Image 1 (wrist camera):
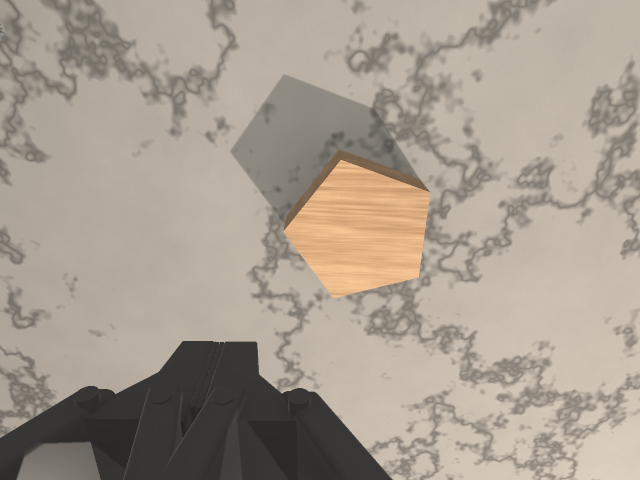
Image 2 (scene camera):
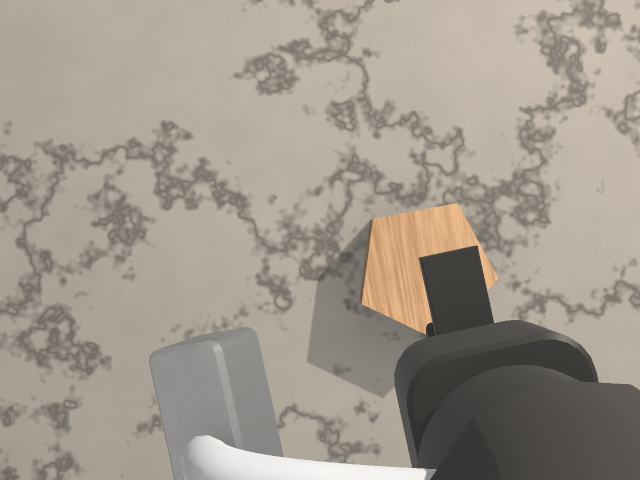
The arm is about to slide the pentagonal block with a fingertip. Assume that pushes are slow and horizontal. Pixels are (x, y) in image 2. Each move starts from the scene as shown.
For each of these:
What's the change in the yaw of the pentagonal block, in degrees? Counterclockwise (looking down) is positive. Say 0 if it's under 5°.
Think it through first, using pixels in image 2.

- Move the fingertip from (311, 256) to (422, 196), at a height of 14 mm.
Center of mass: (422, 268)
Looking along the push, its line passes 39 mm left of the center of mass.
Pushing on the left turns it clockwise.
Answer: -43

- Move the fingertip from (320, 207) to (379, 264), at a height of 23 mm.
Center of mass: (422, 268)
Looking along the push, its line passes 17 mm right of the center of mass.
Pushing on the right turns it counterclockwise.
Answer: 19

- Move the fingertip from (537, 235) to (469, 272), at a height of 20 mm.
Center of mass: (422, 268)
Looking along the push, its line passes 15 mm left of the center of mass.
Pushing on the left turns it clockwise.
Answer: -18

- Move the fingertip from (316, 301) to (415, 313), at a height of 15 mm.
Center of mass: (422, 268)
Looking along the push, its line passes 28 mm right of the center of mass.
Pushing on the right turns it counterclockwise.
Answer: 32
